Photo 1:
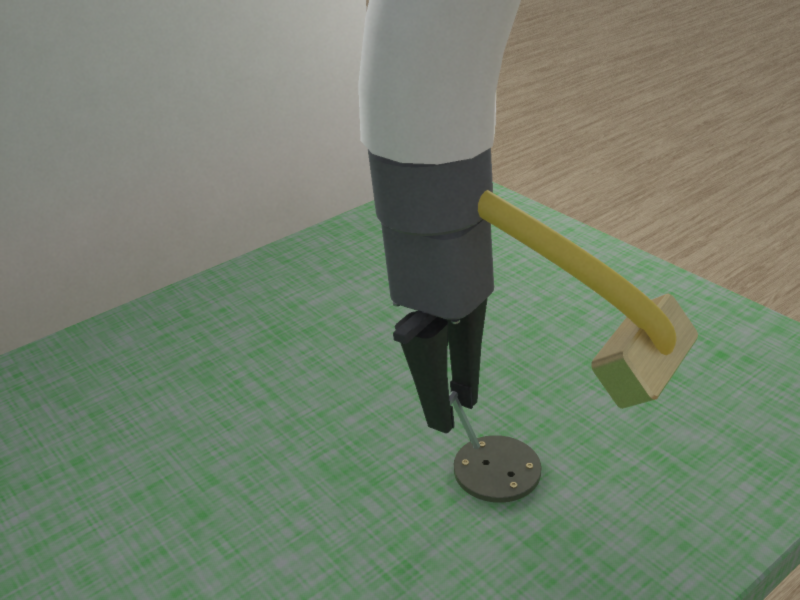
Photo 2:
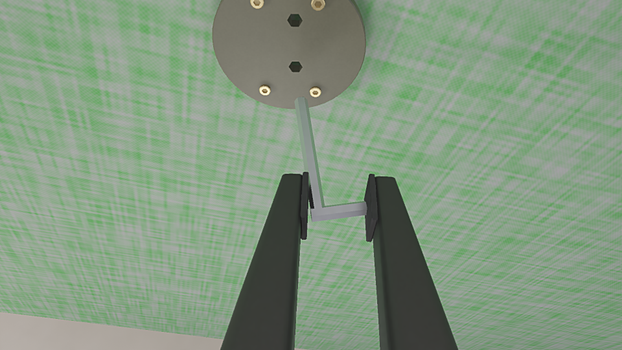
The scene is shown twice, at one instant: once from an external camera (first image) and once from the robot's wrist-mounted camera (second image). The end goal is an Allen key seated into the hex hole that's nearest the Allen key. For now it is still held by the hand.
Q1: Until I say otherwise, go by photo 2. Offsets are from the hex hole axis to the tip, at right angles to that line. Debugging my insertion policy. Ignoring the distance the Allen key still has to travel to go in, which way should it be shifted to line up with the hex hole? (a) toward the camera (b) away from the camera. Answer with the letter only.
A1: a

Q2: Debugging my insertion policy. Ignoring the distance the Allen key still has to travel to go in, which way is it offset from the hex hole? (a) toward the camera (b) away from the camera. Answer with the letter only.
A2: b

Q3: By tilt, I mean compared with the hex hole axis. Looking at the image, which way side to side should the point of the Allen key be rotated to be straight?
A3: Right

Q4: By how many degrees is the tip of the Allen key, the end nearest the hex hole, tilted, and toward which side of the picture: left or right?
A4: 12° to the left

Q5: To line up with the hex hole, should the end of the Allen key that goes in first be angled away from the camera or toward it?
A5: away

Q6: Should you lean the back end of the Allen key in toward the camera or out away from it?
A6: toward

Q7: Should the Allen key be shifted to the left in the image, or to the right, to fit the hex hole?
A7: It should be shifted to the left.

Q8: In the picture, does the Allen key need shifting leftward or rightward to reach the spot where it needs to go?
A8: It needs shifting leftward.
